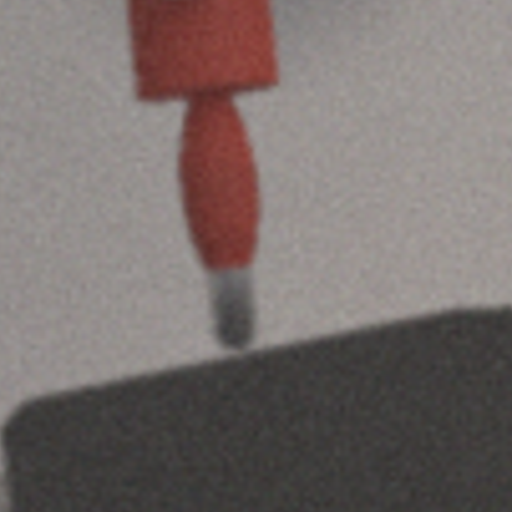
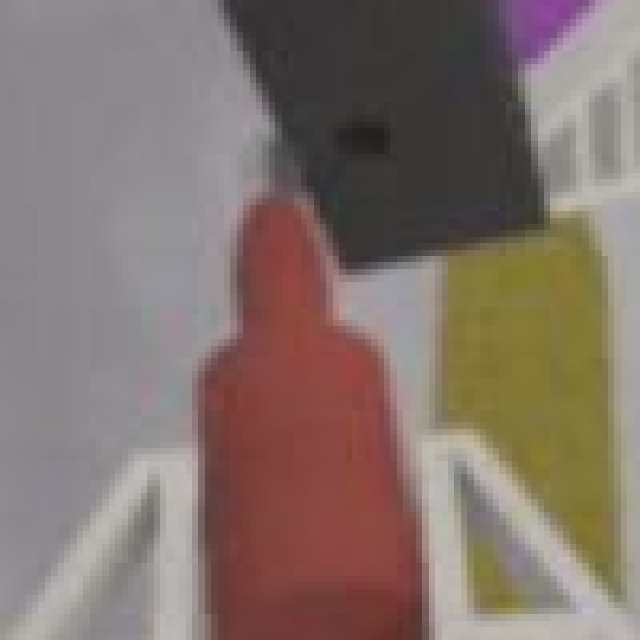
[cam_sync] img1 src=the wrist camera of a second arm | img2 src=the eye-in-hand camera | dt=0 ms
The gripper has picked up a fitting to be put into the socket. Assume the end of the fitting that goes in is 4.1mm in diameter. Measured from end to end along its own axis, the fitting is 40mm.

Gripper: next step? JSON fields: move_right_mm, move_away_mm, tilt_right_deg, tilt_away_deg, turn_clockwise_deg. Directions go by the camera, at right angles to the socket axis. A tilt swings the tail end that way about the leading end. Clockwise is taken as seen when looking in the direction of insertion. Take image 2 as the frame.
{"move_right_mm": 7.1, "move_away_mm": 0.4, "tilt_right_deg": -3, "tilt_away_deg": 4, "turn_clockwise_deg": 0}
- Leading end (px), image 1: (237, 348)
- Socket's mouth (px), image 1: (222, 359)
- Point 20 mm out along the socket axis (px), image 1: (178, 108)
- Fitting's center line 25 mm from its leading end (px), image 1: (204, 51)
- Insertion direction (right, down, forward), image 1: [0.20, 0.97, -0.15]
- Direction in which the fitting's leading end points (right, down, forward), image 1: [0.13, 0.99, -0.10]
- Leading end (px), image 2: (266, 149)
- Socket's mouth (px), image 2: (363, 140)
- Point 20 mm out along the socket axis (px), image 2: (387, 367)
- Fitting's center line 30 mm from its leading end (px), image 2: (304, 497)
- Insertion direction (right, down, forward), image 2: [-0.12, -0.67, 0.73]
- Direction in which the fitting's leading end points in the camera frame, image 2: [-0.16, -0.62, 0.77]
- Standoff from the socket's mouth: 0.4 mm
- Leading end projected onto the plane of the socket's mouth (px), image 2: (265, 145)
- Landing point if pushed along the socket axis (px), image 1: (238, 352)

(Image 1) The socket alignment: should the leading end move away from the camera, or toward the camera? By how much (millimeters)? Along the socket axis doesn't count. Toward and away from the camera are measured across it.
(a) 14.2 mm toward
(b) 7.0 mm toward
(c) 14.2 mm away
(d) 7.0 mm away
b

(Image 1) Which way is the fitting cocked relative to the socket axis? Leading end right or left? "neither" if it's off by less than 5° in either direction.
neither
